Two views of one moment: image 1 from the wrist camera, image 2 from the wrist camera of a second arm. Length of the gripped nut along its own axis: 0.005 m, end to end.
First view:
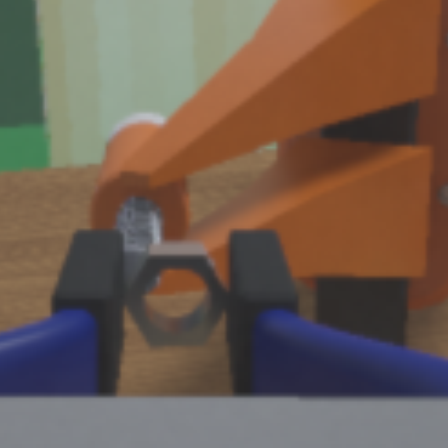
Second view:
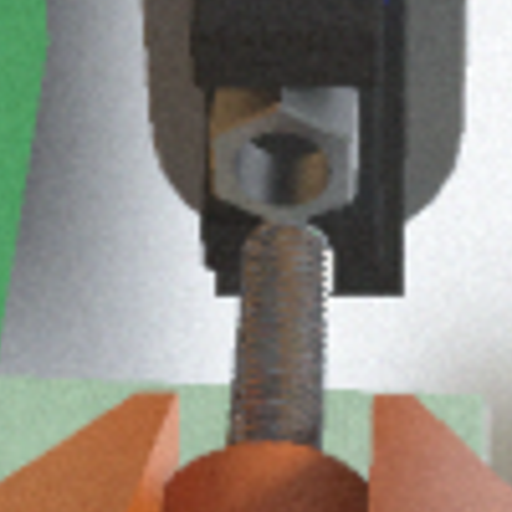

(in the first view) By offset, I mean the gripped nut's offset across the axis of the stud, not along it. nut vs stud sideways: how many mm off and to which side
4.3 mm, right
